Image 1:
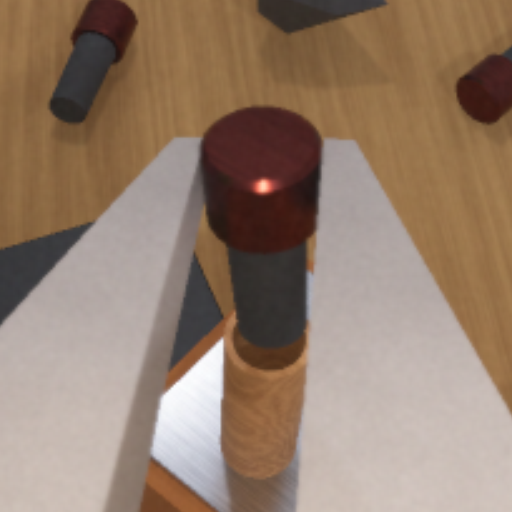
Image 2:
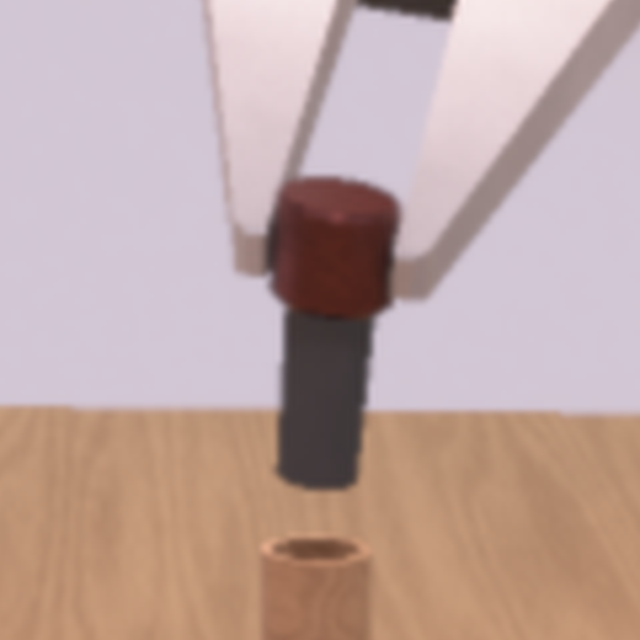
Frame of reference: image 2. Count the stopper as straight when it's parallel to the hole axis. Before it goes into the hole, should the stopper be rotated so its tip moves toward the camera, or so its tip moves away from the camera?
It should be rotated so its tip moves toward the camera.
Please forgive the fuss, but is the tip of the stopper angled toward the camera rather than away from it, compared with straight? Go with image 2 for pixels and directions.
No
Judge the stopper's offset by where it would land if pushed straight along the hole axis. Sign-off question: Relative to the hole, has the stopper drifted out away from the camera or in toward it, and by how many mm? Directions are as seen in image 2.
Out away from the camera, 2.2 mm
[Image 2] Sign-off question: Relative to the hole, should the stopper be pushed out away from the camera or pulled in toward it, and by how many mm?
In toward the camera, 2.2 mm
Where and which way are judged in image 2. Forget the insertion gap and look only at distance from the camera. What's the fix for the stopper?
Move it toward the camera.
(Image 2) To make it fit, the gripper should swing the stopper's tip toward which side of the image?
Right
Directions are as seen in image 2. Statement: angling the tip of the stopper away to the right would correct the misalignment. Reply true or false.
true
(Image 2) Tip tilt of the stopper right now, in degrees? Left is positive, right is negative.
+5°
